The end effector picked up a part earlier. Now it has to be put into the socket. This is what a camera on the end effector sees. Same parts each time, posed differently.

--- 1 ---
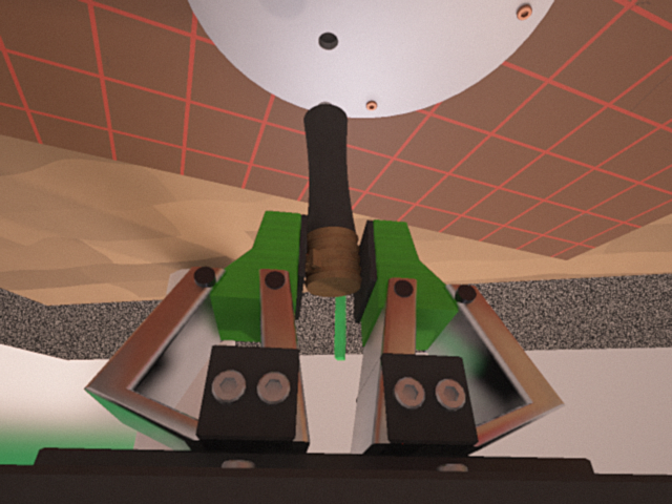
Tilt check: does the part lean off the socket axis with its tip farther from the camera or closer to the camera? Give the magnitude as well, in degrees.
farther, 1°
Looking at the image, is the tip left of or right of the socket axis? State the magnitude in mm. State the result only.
left, 0.1 mm
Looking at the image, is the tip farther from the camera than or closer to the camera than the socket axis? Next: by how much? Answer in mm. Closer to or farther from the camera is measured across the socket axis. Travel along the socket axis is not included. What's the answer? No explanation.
farther, 3.0 mm
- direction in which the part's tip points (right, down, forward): [-0.05, -0.89, 0.45]

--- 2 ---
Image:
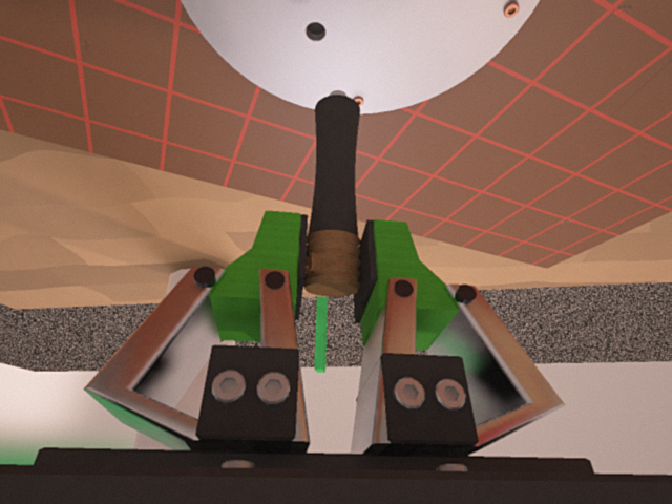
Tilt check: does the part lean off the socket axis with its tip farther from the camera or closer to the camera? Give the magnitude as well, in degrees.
closer, 7°
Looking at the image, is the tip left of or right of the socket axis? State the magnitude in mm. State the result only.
right, 8.5 mm
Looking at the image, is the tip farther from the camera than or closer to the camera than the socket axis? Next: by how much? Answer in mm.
farther, 1.0 mm
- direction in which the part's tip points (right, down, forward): [0.03, -0.94, 0.35]

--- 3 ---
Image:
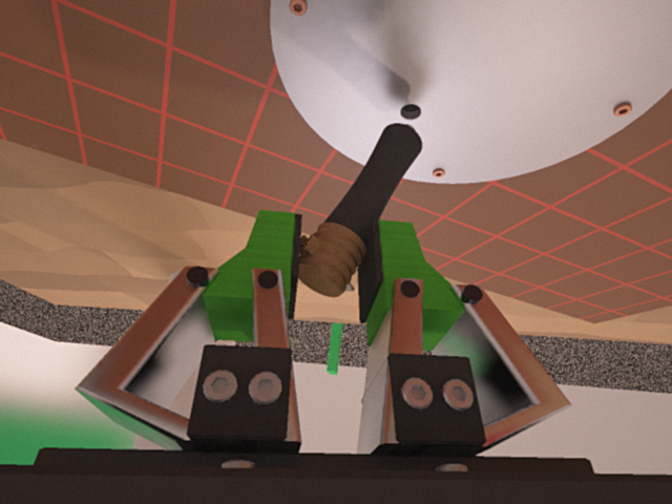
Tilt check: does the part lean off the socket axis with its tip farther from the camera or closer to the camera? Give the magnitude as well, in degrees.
farther, 8°
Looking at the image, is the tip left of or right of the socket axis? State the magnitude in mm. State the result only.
left, 0.7 mm
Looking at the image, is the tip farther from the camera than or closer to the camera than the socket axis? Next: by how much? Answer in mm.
farther, 1.0 mm
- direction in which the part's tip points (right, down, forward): [0.45, -0.76, 0.47]

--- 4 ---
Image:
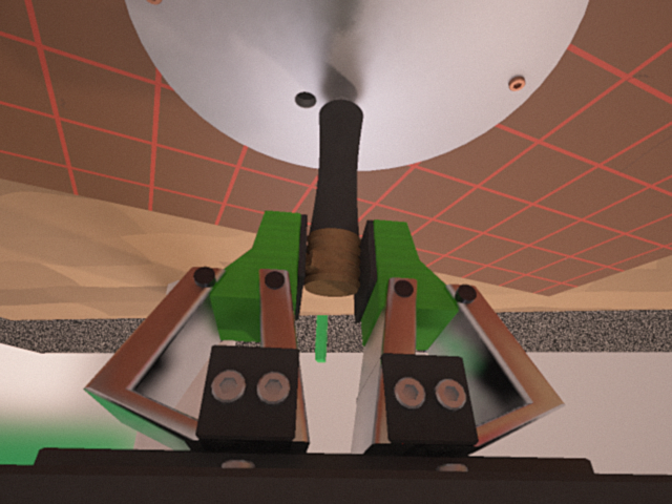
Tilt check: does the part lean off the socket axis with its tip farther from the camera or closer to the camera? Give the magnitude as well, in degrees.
closer, 1°
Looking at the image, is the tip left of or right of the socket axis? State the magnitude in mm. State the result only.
right, 12.1 mm
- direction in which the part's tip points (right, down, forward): [0.05, -0.91, 0.40]

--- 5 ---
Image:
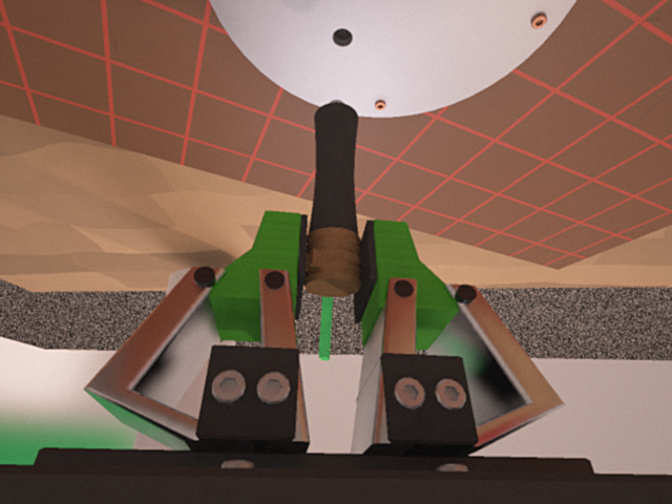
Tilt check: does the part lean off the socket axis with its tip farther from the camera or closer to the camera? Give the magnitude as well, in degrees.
0°
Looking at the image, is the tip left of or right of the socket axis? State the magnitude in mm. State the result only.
left, 0.5 mm
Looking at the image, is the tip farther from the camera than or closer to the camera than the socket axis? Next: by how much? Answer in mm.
farther, 3.1 mm
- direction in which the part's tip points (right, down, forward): [0.02, -0.90, 0.43]

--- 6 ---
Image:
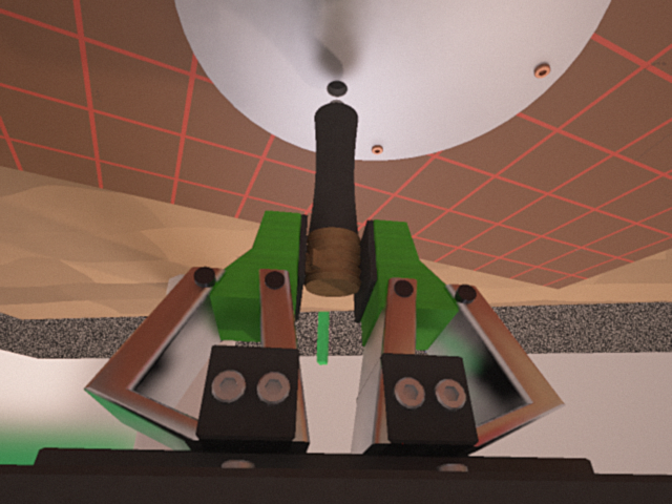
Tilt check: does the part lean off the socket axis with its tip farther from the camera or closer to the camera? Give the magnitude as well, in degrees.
0°
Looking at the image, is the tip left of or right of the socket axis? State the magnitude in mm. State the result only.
0.0 mm
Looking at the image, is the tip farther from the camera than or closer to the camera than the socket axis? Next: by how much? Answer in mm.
0.0 mm
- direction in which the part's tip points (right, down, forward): [0.02, -0.90, 0.43]

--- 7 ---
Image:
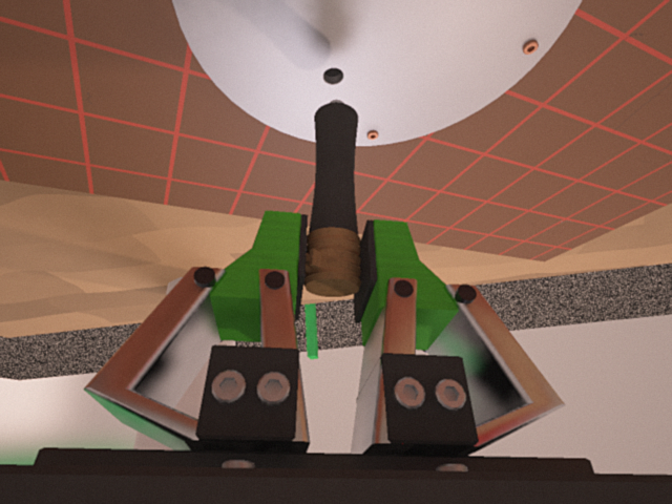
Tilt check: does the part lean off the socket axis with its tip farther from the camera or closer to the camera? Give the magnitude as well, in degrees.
farther, 1°
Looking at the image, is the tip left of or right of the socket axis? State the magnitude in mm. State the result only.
right, 0.2 mm
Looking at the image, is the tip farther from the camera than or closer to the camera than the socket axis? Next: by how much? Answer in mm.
farther, 0.2 mm
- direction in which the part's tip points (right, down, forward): [0.02, -0.90, 0.43]

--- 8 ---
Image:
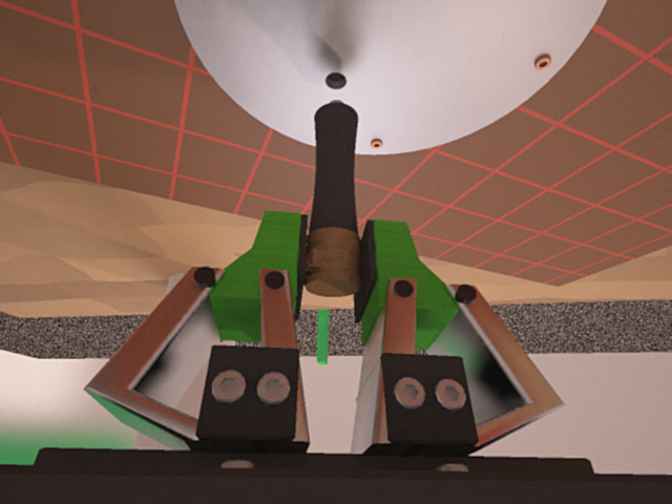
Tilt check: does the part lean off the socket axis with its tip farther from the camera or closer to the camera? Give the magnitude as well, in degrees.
0°
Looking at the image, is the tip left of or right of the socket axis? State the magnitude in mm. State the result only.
right, 0.5 mm
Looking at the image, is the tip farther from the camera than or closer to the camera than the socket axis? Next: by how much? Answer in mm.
farther, 2.0 mm
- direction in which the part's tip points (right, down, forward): [0.02, -0.90, 0.43]
